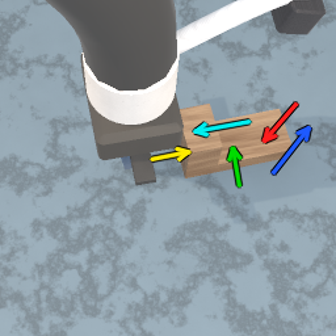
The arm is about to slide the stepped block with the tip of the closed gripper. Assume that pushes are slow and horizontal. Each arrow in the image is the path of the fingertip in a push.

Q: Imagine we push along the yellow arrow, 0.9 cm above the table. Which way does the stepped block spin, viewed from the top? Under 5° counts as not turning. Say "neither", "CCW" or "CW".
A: neither
